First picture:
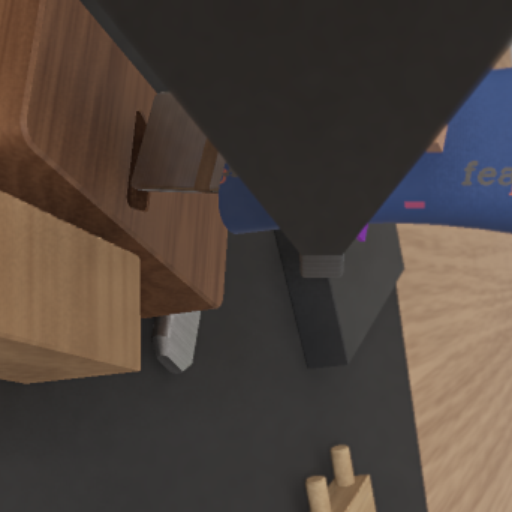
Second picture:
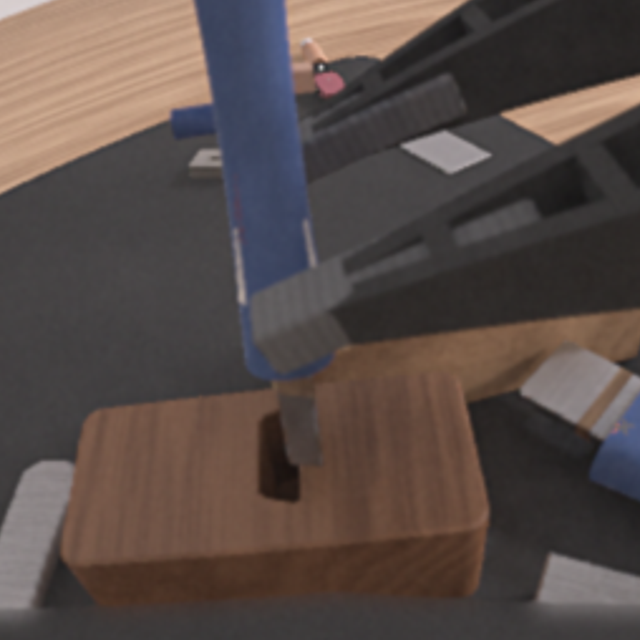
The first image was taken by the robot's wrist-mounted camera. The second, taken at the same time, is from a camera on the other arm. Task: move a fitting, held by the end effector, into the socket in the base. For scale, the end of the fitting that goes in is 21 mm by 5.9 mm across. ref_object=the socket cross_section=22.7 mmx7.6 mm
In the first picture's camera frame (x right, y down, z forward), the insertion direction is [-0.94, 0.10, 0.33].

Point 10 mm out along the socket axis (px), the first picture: (184, 155)

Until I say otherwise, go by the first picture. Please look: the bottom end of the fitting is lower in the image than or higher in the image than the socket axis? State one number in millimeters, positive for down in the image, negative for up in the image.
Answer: -3

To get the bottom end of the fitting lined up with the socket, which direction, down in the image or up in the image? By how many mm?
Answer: Down, 3 mm
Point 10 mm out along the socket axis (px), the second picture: (270, 417)

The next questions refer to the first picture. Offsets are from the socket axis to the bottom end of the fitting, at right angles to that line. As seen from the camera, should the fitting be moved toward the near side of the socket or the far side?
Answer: far

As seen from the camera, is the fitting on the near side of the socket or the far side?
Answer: near
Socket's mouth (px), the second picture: (279, 452)

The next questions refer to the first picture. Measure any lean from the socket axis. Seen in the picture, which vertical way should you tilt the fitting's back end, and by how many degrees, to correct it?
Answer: Up, 9.7°

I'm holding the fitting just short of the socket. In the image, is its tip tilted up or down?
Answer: Up
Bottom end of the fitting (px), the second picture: (303, 432)

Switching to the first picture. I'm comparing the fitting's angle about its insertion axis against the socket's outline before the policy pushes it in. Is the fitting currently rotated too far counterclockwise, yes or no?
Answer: Yes.

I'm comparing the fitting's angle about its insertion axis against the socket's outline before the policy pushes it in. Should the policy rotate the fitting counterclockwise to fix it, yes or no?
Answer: No.
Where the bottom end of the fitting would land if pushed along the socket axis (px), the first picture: (129, 150)
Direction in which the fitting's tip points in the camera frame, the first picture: [-0.91, -0.10, 0.40]
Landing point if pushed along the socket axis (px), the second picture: (306, 449)

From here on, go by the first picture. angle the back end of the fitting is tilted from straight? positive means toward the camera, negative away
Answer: +8.3°
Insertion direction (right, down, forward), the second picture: [0.09, 0.64, 0.76]
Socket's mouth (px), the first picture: (142, 164)
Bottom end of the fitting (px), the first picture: (150, 146)
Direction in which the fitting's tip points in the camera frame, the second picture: [0.09, 0.80, 0.60]
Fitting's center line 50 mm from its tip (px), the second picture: (263, 159)

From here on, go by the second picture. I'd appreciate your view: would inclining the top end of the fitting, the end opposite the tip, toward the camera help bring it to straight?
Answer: Yes
